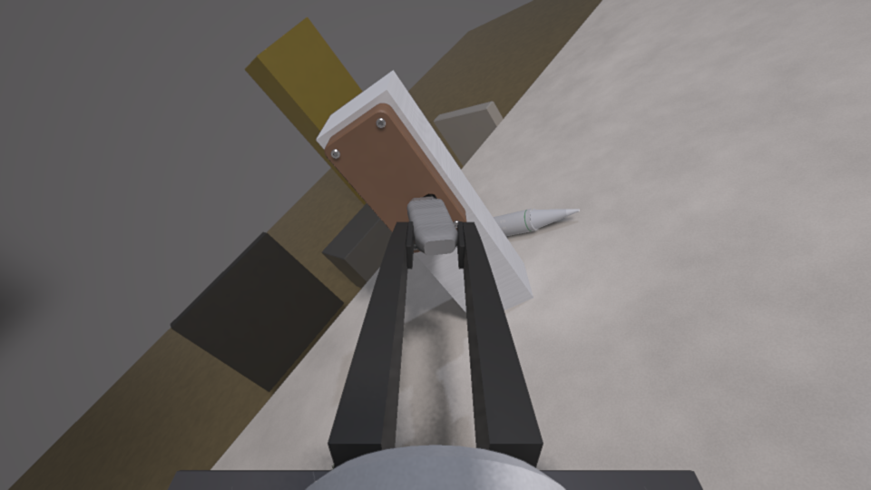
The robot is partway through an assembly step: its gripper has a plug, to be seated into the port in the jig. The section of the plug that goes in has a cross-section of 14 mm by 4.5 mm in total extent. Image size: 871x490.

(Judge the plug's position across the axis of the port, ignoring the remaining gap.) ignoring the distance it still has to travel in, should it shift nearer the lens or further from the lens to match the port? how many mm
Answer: further from the lens, 1.0 mm

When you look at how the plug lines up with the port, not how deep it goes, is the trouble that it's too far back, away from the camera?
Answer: No

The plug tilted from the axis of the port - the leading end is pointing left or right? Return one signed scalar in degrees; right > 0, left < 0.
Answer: -10

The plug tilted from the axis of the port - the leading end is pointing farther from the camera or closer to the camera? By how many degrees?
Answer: 7° farther

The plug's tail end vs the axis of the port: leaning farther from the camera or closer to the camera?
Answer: Closer

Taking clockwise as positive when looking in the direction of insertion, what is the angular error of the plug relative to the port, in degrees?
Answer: 33°

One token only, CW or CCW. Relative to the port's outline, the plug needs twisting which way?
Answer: CCW

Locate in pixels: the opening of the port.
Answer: x=423, y=201

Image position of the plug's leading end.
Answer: x=422, y=201

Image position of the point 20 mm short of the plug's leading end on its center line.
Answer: x=429, y=218

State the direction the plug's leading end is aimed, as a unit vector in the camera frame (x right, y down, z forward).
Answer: [-0.17, -0.50, 0.85]

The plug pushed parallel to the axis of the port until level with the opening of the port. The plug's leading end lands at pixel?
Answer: x=422, y=199

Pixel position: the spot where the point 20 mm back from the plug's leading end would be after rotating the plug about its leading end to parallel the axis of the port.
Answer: x=421, y=222

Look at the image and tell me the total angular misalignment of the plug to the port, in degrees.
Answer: 12
